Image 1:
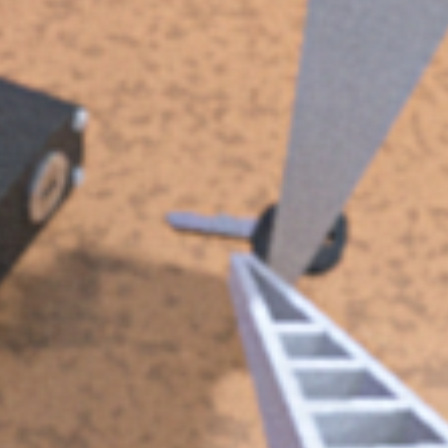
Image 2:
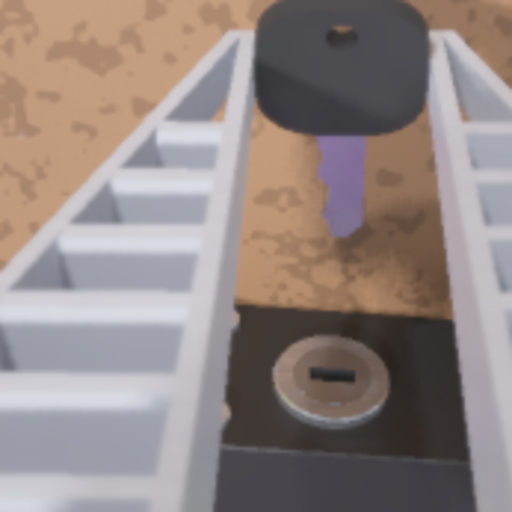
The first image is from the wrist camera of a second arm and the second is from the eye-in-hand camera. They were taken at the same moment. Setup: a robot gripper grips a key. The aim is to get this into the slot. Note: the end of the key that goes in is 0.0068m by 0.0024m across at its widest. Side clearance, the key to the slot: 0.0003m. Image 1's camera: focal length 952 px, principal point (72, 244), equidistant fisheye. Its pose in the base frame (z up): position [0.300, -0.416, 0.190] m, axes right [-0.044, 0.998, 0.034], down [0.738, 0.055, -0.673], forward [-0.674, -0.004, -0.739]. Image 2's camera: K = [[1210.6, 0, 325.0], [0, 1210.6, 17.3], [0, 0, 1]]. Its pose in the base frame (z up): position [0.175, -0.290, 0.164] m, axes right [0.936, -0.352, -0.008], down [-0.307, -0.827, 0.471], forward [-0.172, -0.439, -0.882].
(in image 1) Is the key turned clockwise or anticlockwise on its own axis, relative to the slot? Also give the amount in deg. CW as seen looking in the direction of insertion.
0°
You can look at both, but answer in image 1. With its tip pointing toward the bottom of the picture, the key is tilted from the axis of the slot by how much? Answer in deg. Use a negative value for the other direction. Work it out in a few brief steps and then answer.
Tip at (167, 218)
30 mm back along its center line: (285, 234)
If it were straight, that would be at (280, 262)
The difference has a component of 27.6 px toward the top of the picture
At about 4.15 px/mm, that's 27.6 / 4.15 = 6.7 mm
Its back end leans asin(6.7 / 30) = 13° that way, so its tip points toward the bottom of the picture
So: 13
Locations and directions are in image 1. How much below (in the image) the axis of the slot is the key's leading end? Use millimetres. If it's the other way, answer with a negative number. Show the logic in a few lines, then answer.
Tip at (167, 218), slot at (49, 188)
Gap along the axis ≈ 32.1 mm
Pushed straight in, it lands at (53, 173)
Its miss has a component of 14.8 px toward the top of the picture
Scale that way ≈ 3.86 px/mm
Offset = 14.8 / 3.86 = 3.8 mm
So: -3.8
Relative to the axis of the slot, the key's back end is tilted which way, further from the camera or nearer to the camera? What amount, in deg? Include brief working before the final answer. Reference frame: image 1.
If it were straight, the key would be seen about 78° from end-on
It's seen about 71° from end-on
Its back end leans 78 - 71 = 7° nearer to the camera, so its tip points further from the camera
So: nearer, 7°
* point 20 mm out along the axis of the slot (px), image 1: (119, 215)
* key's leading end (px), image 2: (338, 230)
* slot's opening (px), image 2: (332, 375)
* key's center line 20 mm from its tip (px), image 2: (340, 138)
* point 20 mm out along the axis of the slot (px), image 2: (343, 279)
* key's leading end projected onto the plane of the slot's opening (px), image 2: (320, 391)
